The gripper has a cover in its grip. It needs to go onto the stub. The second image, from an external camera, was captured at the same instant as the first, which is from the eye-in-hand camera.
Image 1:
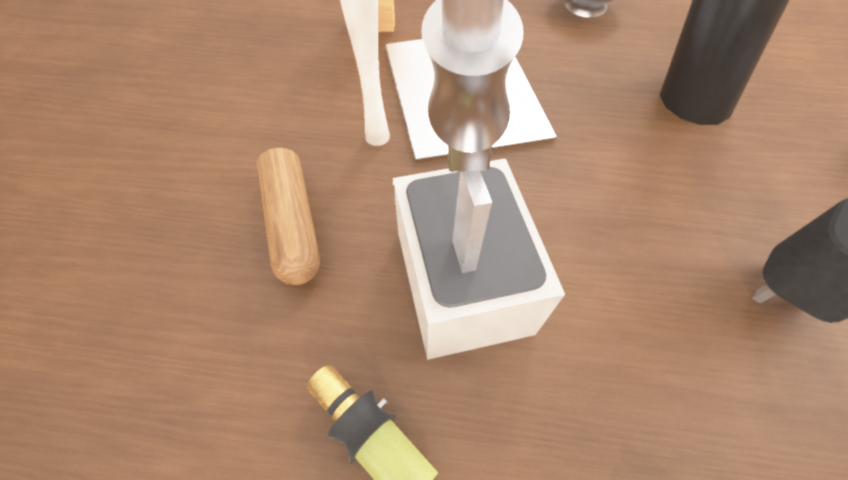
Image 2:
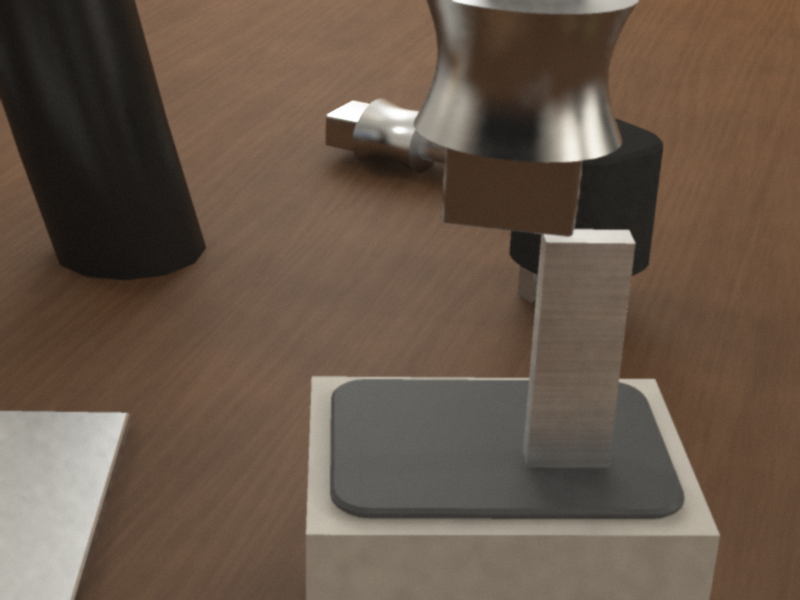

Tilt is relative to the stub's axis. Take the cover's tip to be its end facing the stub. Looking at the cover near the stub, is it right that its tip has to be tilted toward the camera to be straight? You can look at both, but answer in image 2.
Yes

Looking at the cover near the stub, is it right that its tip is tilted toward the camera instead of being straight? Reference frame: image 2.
No

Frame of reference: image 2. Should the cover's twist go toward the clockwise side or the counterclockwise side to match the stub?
counterclockwise

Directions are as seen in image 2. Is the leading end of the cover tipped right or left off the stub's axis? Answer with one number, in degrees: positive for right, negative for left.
-0.6
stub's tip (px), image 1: [475, 184]
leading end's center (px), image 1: [467, 144]
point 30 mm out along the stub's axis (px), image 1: [488, 109]
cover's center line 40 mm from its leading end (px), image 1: [471, 27]
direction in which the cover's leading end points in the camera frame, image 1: [0.07, 0.50, 0.86]
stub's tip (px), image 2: [588, 236]
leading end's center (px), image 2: [510, 214]
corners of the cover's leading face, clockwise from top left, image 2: [451, 191], [578, 205], [572, 238], [440, 223]
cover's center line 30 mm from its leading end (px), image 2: [523, 47]
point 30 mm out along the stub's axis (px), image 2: [605, 68]
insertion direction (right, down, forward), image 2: [-0.03, 0.90, 0.44]
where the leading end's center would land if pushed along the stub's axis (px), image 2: [508, 233]
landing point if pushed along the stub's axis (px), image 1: [466, 152]

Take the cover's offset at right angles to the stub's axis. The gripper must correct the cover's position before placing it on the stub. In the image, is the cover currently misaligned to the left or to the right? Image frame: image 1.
To the left

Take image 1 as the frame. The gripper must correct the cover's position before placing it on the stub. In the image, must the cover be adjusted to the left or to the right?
To the right
